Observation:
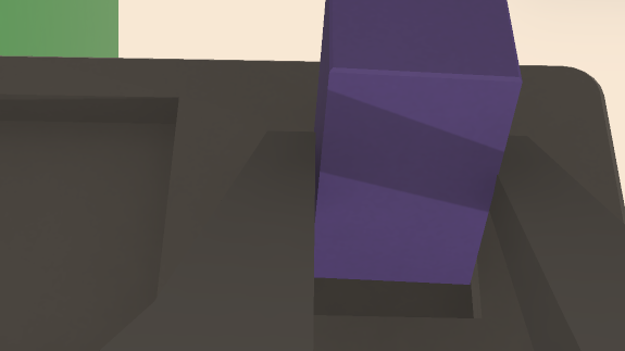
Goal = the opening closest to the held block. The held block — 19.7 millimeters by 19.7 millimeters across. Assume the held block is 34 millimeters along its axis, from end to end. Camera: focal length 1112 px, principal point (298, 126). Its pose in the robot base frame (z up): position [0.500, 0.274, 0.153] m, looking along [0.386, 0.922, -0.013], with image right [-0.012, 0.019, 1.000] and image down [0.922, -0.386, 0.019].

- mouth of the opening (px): (377, 229)
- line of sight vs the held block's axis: 41.4 degrees
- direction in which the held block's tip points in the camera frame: [-0.05, 0.71, 0.70]
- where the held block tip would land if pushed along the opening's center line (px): (385, 230)
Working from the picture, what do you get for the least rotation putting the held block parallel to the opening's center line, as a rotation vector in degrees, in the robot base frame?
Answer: [1, -2, 9]
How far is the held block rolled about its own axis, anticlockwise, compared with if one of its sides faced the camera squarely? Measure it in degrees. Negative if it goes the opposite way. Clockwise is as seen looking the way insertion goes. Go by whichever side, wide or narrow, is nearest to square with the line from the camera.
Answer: 9.2
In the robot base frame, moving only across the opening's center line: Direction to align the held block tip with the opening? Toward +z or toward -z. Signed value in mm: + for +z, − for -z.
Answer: -1.0
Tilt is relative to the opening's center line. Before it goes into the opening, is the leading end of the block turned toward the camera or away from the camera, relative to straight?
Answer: toward
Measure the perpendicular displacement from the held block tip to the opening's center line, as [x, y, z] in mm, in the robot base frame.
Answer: [0.0, 0.0, -1.0]
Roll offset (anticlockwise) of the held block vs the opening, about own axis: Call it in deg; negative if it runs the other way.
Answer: 0.0
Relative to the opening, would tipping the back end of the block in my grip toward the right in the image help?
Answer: No
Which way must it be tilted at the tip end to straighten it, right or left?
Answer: right
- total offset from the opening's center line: 1.0 mm
